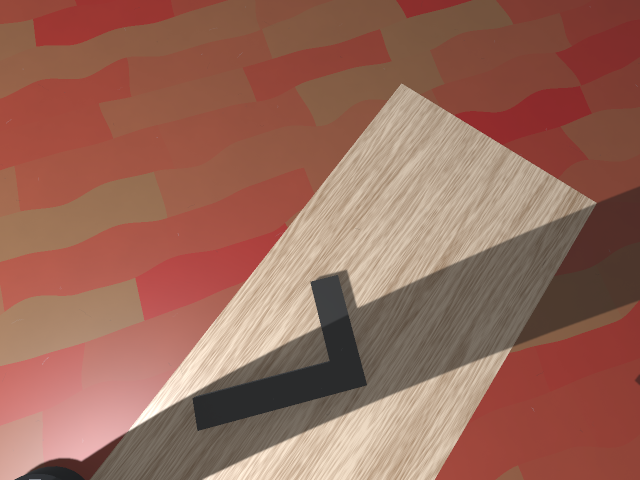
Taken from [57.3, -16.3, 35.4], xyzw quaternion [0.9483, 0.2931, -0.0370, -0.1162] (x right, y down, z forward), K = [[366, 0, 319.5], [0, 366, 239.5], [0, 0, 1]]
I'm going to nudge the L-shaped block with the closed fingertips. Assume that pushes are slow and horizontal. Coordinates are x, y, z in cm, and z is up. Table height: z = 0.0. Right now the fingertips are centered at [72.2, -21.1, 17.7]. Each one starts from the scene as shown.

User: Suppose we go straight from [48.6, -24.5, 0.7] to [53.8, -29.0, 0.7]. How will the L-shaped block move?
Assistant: It slides, and turns counterclockwise by about 15° (seen from above).

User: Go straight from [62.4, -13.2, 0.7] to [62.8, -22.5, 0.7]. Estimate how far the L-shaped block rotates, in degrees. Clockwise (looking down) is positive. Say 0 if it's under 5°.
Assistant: 26

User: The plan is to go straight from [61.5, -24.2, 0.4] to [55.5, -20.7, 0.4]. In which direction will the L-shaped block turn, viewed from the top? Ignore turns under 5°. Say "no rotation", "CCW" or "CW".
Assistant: CW

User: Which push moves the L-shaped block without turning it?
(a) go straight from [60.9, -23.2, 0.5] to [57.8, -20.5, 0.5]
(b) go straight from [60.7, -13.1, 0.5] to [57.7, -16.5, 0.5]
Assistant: (a)

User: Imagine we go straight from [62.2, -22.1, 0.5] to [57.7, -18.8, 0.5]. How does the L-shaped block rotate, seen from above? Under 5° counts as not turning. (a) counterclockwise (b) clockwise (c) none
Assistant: a

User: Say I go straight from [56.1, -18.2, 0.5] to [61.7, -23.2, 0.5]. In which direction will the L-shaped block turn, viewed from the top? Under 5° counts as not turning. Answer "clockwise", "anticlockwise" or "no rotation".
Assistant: clockwise

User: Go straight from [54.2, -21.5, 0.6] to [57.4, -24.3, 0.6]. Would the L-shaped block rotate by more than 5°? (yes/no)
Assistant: yes

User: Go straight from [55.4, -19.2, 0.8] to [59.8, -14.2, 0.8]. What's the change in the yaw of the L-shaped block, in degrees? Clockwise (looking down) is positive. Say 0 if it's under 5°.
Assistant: 11

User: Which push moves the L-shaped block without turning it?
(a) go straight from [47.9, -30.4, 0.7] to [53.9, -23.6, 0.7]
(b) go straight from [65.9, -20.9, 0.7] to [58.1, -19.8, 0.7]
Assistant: (a)

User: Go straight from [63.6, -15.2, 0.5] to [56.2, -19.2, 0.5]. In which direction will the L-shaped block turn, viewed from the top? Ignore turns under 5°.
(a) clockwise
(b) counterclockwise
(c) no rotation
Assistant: b
